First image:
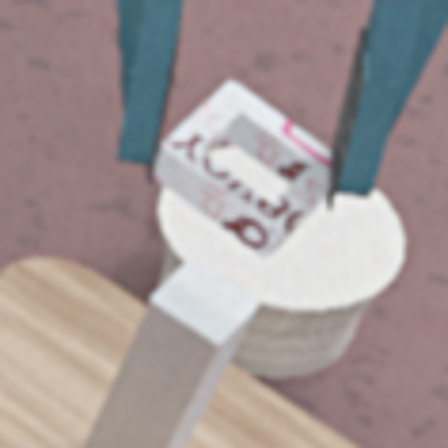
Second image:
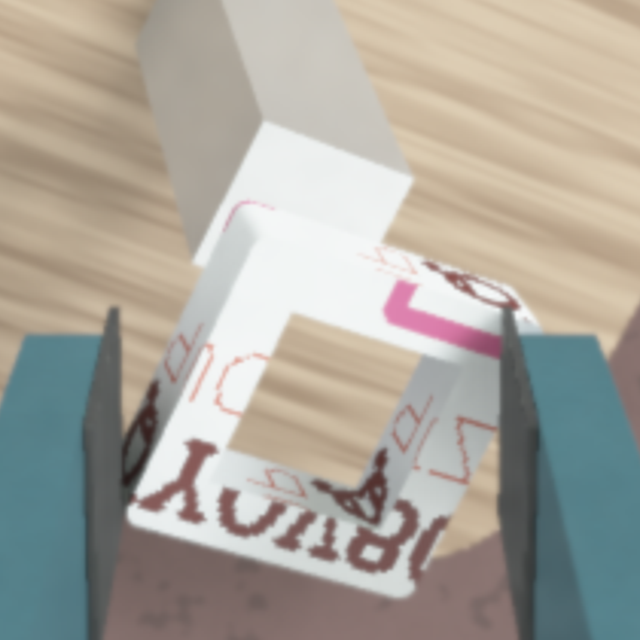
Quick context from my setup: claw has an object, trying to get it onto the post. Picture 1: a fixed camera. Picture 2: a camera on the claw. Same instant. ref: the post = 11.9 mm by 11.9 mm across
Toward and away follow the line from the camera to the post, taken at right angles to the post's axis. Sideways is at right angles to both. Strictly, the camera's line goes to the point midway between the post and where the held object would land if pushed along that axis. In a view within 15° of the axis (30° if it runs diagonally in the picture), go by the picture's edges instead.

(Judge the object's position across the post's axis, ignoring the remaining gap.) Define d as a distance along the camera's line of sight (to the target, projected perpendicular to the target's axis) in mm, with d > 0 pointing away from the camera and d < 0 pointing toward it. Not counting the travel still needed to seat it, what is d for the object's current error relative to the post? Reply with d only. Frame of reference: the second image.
-0.9
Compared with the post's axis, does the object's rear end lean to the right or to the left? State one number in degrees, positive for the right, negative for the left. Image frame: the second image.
6.2
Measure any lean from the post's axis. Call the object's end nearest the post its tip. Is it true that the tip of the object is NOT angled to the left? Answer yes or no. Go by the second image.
no
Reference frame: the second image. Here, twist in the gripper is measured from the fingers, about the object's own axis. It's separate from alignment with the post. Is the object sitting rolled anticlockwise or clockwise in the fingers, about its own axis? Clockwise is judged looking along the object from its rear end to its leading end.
clockwise
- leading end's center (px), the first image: [238, 184]
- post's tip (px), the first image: [205, 300]
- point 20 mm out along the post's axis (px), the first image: [251, 206]
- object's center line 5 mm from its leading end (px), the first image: [254, 159]
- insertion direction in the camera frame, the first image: [-0.14, 0.63, 0.76]
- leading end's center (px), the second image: [312, 381]
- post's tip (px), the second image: [303, 220]
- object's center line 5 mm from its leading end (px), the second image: [334, 418]
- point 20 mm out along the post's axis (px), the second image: [350, 354]
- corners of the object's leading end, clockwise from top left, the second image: [237, 194], [519, 288], [383, 555], [103, 475]
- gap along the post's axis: 23.2 mm
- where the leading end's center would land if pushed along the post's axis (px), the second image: [261, 222]
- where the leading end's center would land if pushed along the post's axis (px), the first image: [186, 294]
